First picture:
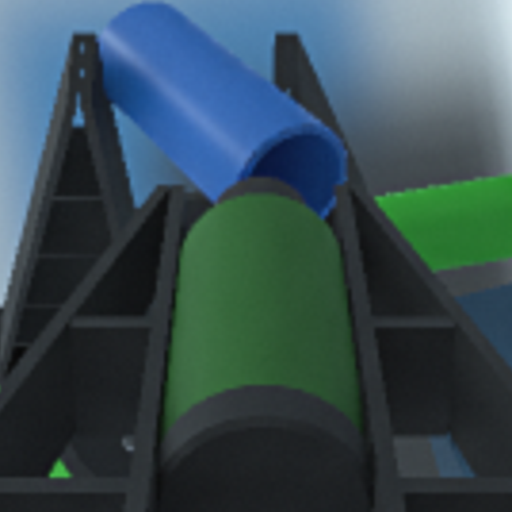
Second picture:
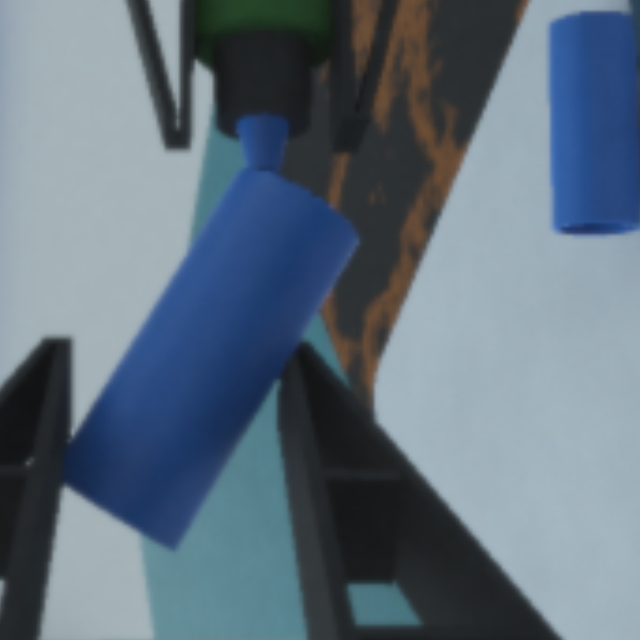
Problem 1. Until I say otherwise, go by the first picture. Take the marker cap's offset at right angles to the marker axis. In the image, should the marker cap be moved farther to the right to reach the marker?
No

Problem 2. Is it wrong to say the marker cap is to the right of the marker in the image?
No

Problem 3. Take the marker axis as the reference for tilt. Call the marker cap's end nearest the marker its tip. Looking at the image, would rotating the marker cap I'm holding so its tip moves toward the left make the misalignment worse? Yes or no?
No

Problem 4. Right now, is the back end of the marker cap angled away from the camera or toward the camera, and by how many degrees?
Toward the camera, 8 degrees

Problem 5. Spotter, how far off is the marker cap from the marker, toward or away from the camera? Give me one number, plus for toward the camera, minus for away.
-0.8 mm

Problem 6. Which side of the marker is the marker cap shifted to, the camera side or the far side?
The far side, 0.8 mm.
